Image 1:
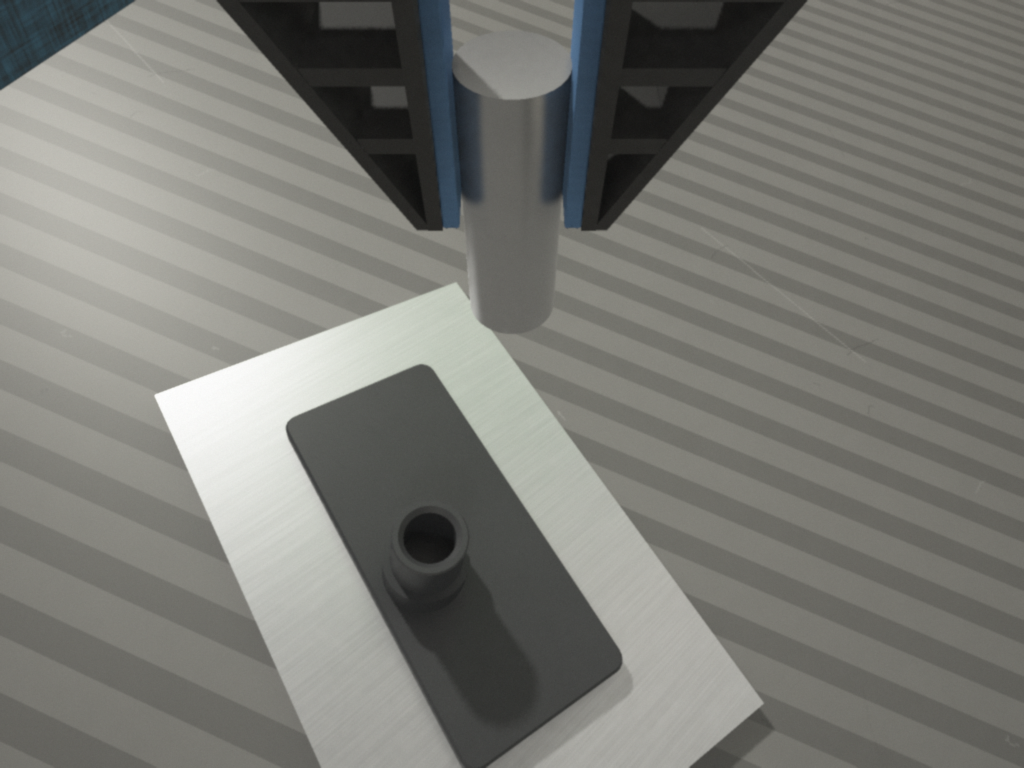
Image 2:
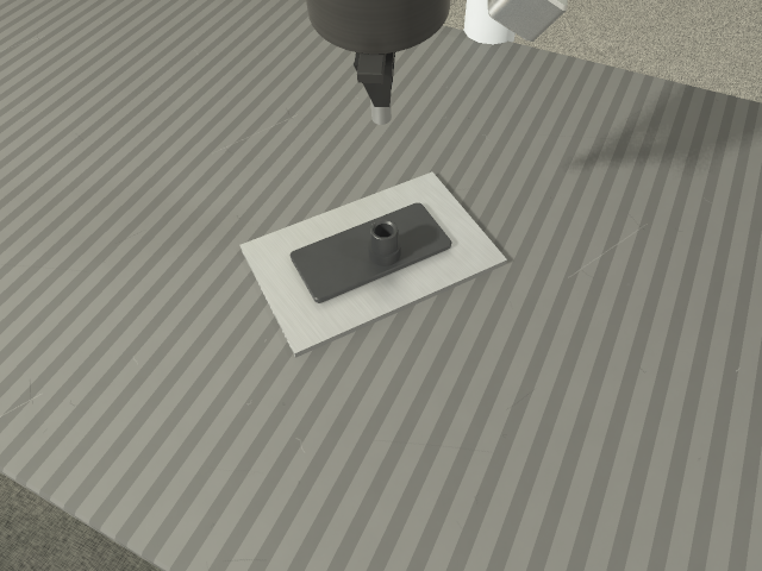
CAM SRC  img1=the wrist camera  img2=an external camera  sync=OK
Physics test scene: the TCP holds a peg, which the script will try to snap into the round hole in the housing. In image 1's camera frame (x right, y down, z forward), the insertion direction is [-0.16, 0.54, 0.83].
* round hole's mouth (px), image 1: (430, 535)
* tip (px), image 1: (512, 301)
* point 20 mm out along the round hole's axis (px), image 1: (436, 503)
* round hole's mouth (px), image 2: (384, 229)
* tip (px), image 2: (381, 117)
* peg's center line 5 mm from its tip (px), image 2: (381, 111)
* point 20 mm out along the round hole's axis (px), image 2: (383, 208)
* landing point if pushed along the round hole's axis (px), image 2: (383, 223)
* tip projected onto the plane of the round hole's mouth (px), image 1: (453, 534)

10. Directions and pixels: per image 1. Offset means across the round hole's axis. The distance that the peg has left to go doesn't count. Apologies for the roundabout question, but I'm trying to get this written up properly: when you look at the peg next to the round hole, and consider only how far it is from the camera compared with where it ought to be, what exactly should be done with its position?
Move it closer to the camera

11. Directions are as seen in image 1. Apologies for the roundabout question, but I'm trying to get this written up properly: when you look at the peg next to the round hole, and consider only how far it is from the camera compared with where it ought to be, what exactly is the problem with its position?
It's too far from the camera

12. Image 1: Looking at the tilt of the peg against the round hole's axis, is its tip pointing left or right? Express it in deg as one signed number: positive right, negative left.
9.3

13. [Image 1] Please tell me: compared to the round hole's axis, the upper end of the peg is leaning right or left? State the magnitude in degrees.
9.3° left

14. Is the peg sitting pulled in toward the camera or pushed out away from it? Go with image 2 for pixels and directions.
Pushed out away from the camera, 6 mm.

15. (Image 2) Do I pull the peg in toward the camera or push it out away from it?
Pull it in toward the camera, 6 mm.
